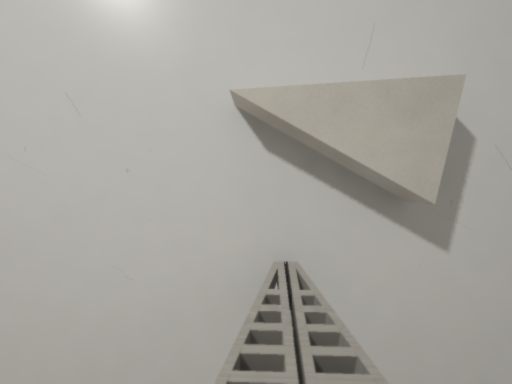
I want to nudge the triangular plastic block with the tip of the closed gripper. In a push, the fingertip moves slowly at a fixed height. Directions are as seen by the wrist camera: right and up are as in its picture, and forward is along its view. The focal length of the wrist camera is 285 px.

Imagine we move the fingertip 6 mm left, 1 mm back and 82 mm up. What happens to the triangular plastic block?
It slides, and turns clockwise by about 25° (seen from above).
